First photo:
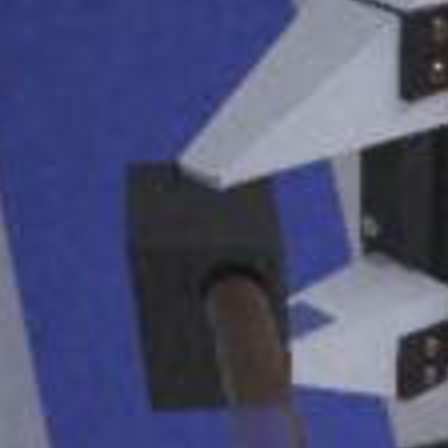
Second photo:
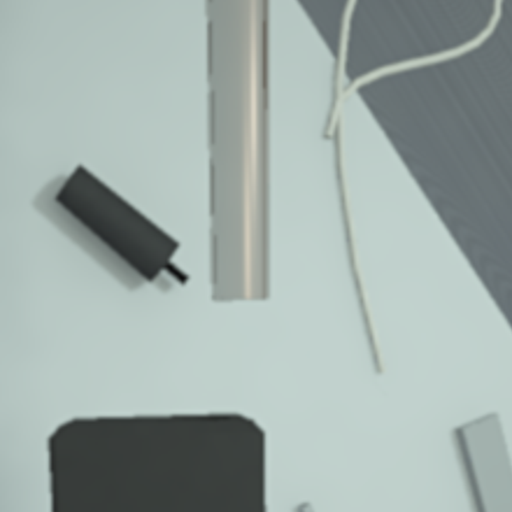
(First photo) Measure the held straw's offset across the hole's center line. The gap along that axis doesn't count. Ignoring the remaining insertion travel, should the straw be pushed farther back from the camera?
Yes.
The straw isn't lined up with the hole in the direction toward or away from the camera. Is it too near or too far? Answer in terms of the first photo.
Too near
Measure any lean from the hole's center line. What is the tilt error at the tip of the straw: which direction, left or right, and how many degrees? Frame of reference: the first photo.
Left, 4°
